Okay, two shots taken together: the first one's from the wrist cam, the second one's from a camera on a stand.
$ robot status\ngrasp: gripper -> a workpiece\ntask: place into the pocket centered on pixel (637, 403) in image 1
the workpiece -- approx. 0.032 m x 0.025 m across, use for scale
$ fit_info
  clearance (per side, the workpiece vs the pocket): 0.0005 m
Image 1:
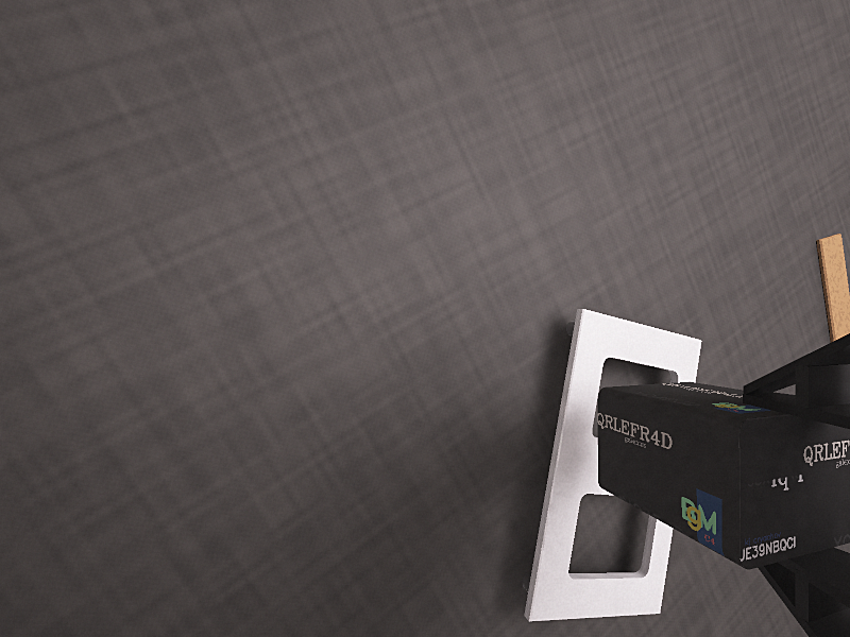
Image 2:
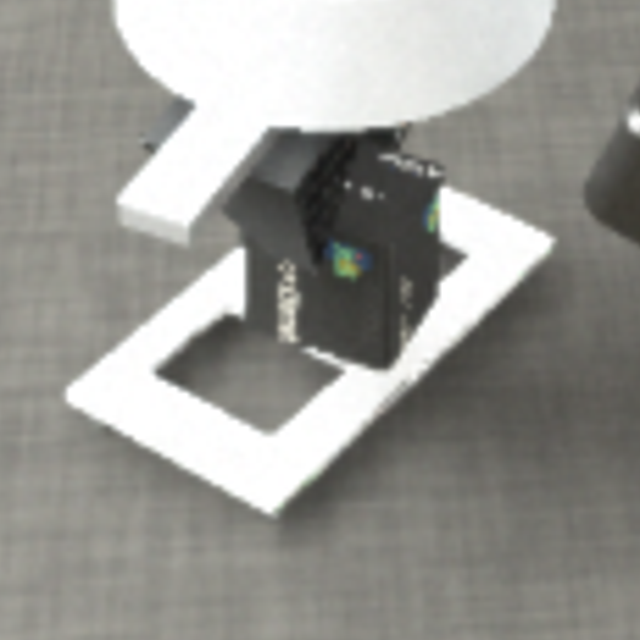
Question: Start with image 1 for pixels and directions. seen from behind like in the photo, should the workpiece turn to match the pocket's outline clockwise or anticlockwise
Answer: clockwise
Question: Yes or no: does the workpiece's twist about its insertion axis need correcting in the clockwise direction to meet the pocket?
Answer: Yes
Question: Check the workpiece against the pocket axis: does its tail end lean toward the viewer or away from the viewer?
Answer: toward
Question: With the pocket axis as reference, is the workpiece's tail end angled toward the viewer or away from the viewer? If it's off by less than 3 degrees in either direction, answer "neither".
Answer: neither
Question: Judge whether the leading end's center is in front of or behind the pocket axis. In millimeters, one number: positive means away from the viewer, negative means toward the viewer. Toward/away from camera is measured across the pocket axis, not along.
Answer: -18.9
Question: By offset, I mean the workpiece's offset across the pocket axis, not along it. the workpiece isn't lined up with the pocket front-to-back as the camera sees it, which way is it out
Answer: forward, toward the camera
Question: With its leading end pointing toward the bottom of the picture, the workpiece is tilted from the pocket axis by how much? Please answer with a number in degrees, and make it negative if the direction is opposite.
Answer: 0
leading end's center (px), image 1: [649, 433]
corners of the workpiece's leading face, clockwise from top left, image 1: [597, 387], [696, 381], [697, 474], [598, 490]
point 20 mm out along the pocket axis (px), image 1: [698, 418]
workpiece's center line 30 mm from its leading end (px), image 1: [788, 478]
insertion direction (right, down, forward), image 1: [-0.33, -0.01, 0.94]
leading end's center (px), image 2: [341, 308]
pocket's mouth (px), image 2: [249, 368]
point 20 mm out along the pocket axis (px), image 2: [245, 292]
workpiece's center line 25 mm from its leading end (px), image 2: [342, 211]
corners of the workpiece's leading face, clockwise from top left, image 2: [297, 244], [443, 292], [387, 376], [237, 324]
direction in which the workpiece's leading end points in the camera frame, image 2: [-0.06, 0.85, 0.52]
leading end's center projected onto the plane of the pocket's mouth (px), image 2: [343, 392]
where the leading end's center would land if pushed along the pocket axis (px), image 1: [587, 413]
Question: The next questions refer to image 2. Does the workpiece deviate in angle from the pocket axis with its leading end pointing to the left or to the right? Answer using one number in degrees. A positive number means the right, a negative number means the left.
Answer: -2
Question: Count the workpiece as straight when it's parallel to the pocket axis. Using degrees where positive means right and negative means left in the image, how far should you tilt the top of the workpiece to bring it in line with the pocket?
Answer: -2°
